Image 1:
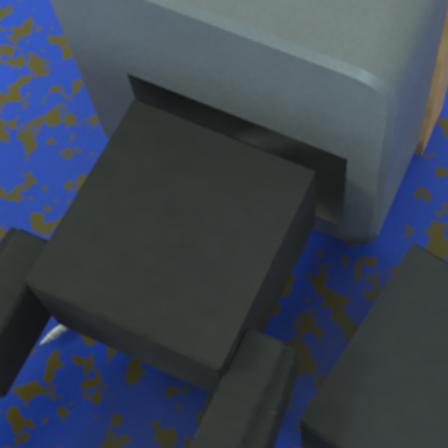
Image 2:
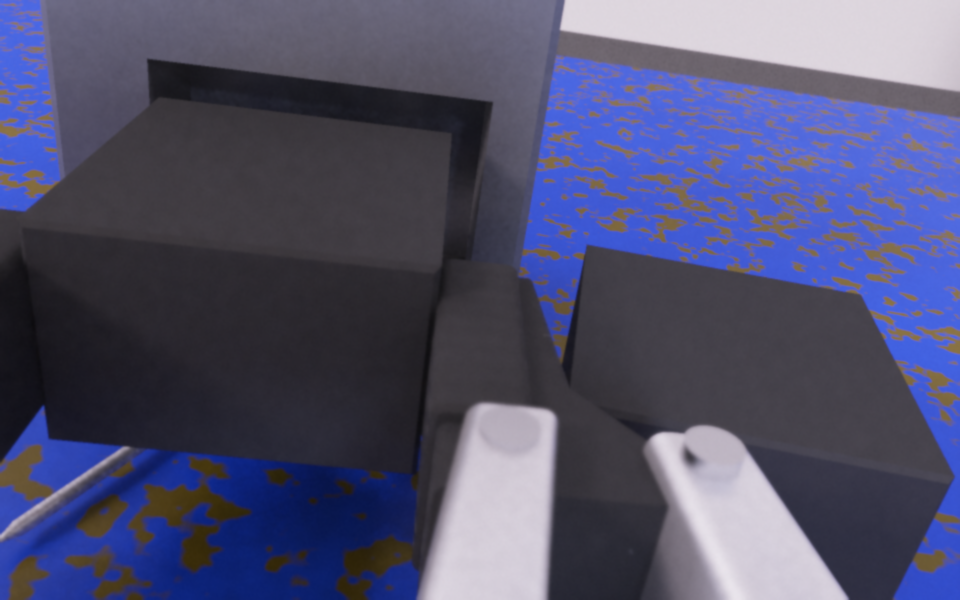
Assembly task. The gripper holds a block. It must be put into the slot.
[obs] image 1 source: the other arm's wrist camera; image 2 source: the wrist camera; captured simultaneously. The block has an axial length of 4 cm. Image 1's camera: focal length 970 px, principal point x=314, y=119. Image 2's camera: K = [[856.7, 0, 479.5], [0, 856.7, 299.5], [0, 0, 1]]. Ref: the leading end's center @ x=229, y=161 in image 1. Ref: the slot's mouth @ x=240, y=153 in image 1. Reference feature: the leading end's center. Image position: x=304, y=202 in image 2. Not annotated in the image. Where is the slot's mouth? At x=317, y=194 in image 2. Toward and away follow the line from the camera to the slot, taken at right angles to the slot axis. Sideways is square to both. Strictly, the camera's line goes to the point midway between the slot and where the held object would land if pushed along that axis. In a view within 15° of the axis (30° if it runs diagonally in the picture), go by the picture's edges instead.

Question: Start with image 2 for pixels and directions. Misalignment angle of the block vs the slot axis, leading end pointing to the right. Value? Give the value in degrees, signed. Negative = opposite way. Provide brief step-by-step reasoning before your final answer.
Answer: Leading end at x=304, y=202
30 mm back along its center line: x=256, y=308
If it were straight, that would be at x=257, y=308
The difference has a component of 0.9 px to the left
At about 9.55 px/mm, that's 0.9 / 9.55 = 0.1 mm
Its rear end leans asin(0.1 / 30) = 0° that way
Final answer: 0
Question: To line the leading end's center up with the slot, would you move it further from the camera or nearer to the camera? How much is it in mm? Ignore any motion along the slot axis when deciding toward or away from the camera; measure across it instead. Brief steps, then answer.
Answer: Image 2: leading end at x=304, y=202, slot at x=317, y=194
Image 1: leading end at x=229, y=161, slot at x=240, y=153
Let g be the gap along the axis, d the offset away from image 2's camera, and s the offset to the right in image 2
s ≈ -1.2 mm
In image 2 it looks 1.7 mm out along the axis: 0.41 g + 0.91 d + 0.01 s = 1.7
In image 1 it looks 2.3 mm out along the axis: 0.93 g + 0.37 d + 0.03 s = 2.3
Solving: g = 2.1 mm, d = 0.9 mm
Final answer: 0.9 mm nearer
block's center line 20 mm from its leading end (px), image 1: x=183, y=247
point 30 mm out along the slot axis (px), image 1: x=170, y=286
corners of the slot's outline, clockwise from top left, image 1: x=127, y=73, x=347, y=159, x=342, y=226, x=151, y=149
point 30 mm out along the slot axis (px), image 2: x=274, y=296
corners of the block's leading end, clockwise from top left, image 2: x=165, y=101, x=446, y=135, x=429, y=291, x=173, y=263
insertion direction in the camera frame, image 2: [-0.01, -0.48, 0.88]
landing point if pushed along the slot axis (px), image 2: x=307, y=196
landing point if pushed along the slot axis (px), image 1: x=234, y=152
